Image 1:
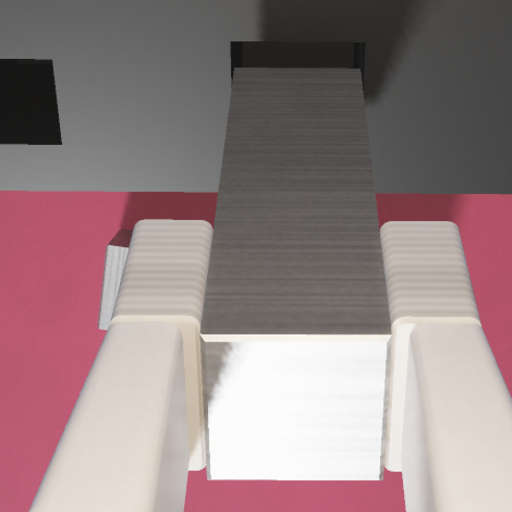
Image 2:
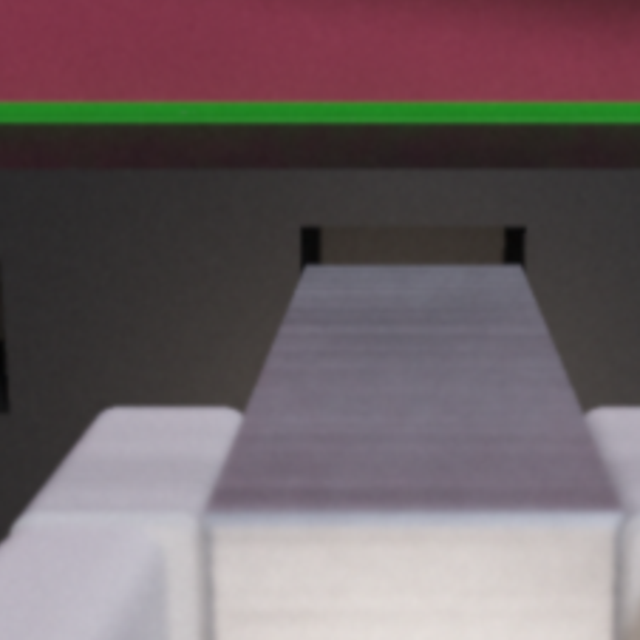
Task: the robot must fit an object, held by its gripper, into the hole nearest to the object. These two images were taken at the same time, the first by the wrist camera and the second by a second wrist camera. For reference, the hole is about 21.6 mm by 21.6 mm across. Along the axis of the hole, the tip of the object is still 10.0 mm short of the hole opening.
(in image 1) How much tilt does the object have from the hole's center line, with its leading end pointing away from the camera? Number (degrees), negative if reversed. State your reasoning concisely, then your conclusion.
If it were straight, the object would be seen about 24° from end-on
It's seen about 24° from end-on
Its back end leans 24 - 24 = 0°
So: 0
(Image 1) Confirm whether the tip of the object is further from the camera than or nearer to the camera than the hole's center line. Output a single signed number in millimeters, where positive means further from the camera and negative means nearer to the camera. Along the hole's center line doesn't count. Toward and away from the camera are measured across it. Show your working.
Leading end at (297, 124), hole at (297, 104)
Gap along the axis ≈ 10.0 mm
Pushed straight in, it lands at (297, 99)
Its miss has a component of 5.2 px nearer to the camera
Scale that way ≈ 5.67 px/mm
Offset = 5.2 / 5.67 = 0.9 mm
So: -0.9
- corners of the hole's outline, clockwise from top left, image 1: (230, 41), (365, 42), (360, 164), (233, 163)
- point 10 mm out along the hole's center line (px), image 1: (297, 130)
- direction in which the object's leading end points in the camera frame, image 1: [0.00, -0.54, 0.84]
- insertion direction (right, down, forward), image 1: [0.00, -0.54, 0.84]
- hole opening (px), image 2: (413, 338)
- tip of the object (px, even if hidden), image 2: (413, 370)
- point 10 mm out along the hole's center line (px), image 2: (413, 360)
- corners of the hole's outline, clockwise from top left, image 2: (299, 226), (526, 226), (522, 446), (303, 446)
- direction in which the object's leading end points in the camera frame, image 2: [0.00, -0.23, 0.97]
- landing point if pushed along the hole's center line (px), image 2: (413, 347)
